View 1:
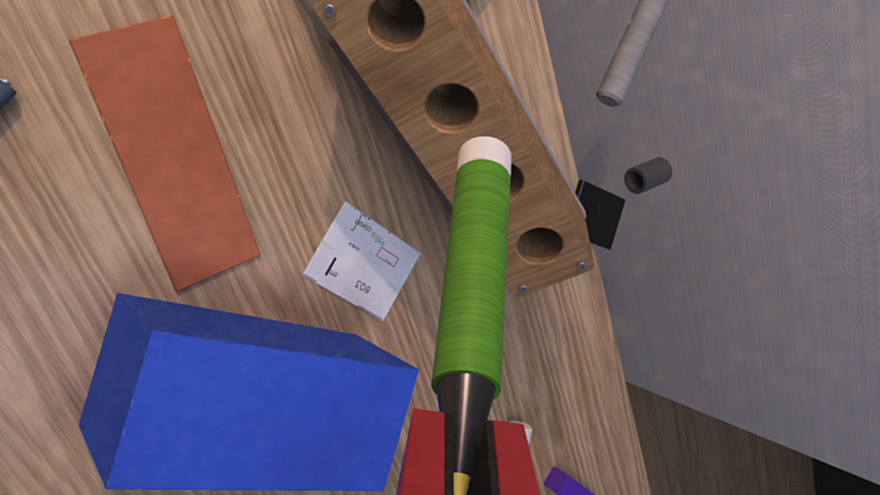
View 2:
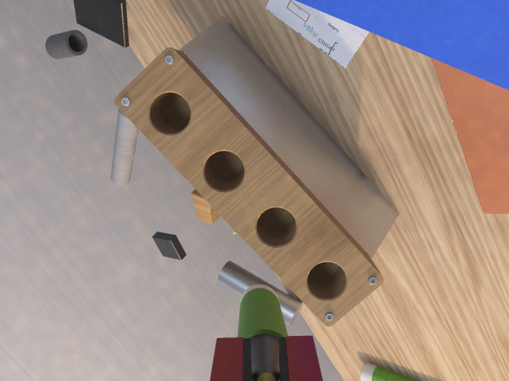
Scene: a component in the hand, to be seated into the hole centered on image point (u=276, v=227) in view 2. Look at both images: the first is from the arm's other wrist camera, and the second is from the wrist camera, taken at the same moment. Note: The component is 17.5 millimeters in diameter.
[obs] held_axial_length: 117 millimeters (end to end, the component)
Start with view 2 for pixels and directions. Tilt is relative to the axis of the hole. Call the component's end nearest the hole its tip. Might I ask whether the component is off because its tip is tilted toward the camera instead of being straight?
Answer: No
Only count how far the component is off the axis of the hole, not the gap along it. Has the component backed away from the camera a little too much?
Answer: Yes
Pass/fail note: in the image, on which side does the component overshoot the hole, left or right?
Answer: Left
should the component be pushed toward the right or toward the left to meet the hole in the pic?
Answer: toward the right
